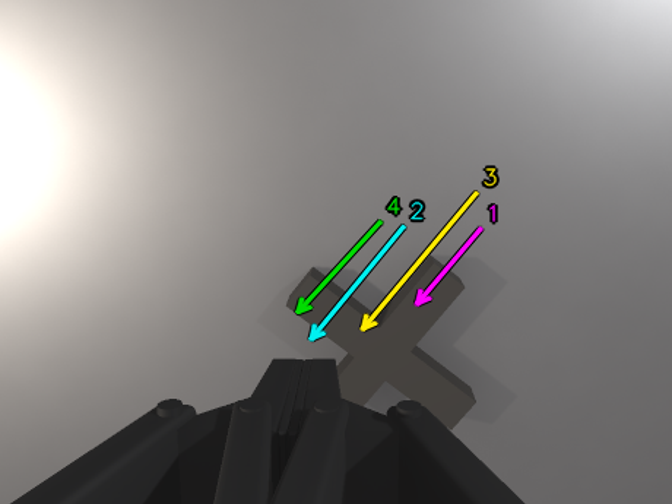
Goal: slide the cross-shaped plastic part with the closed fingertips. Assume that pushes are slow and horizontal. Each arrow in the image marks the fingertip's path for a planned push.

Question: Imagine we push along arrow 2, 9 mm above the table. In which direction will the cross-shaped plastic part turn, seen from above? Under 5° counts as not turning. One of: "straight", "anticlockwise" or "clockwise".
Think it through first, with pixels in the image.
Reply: The push goes from [403, 226] to [311, 338].
In the image, it goes mostly down.
The center of mass is at [381, 348].
The push's line passes left of the center of mass.
Pushing down, left of the center of mass, turns it counterclockwise.
Answer: anticlockwise
